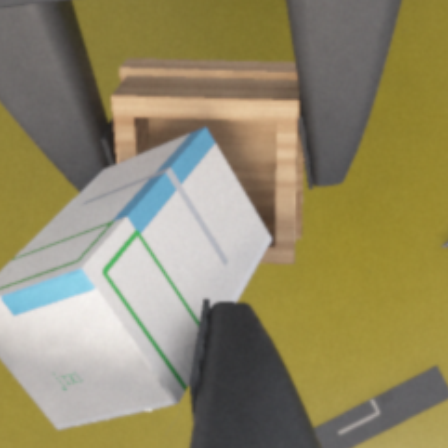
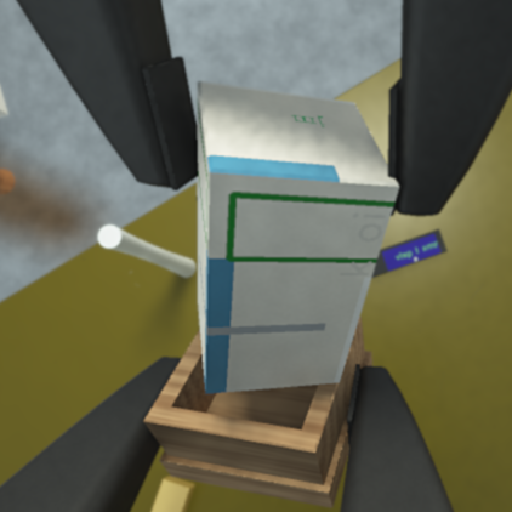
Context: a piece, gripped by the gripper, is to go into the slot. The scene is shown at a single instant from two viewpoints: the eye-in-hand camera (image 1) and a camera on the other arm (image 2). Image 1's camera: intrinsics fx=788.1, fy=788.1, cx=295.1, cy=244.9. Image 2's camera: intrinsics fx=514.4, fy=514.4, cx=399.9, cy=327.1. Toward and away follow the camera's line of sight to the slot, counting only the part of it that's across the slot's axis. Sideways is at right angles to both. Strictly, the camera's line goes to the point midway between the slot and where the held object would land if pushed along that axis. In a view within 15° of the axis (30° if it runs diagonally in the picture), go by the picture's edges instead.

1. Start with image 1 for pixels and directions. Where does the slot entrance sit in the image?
(207, 184)
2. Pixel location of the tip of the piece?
(188, 203)
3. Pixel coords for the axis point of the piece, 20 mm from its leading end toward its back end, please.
(146, 257)
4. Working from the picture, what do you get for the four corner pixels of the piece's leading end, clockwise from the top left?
(107, 169), (205, 128), (269, 236), (172, 268)
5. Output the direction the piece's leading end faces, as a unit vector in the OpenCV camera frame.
[0.28, -0.54, 0.80]
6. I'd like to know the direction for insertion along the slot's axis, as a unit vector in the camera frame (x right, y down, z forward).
[0.02, -0.47, 0.88]
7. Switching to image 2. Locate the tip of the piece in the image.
(266, 340)
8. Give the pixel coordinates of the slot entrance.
(261, 363)
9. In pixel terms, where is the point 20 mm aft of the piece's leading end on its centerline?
(275, 270)
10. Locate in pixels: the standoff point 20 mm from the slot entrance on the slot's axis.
(240, 302)
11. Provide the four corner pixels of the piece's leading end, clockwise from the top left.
(199, 300), (312, 298), (336, 382), (207, 393)
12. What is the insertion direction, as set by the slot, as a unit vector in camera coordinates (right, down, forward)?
[0.01, 0.66, 0.75]
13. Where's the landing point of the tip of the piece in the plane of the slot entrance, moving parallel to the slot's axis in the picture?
(273, 364)
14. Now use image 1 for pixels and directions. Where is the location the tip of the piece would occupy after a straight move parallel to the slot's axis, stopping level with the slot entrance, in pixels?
(193, 186)
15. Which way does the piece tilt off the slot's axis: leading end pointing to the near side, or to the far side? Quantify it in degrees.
11° to the near side
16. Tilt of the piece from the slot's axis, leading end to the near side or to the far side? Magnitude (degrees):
11° to the near side
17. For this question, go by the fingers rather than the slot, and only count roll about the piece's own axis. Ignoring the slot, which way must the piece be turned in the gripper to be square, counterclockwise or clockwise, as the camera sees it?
It must be turned clockwise in the gripper.
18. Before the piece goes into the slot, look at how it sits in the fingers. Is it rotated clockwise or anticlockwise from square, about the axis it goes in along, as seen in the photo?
It's rotated anticlockwise from square.
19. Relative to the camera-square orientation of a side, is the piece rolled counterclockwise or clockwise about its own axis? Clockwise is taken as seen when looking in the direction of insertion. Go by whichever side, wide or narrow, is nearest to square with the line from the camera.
Clockwise
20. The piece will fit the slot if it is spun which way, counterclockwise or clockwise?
clockwise
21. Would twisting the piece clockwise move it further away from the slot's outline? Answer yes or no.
No
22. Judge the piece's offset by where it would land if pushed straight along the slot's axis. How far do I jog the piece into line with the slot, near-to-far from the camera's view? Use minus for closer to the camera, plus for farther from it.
-1.3 mm
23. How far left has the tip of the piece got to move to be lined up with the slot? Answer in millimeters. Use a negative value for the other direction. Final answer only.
-2.7
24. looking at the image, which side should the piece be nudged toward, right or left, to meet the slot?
right
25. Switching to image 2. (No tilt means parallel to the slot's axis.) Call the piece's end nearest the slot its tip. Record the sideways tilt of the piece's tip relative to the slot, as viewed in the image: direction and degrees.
Left, 16°
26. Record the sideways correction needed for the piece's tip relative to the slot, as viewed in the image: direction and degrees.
Right, 16°
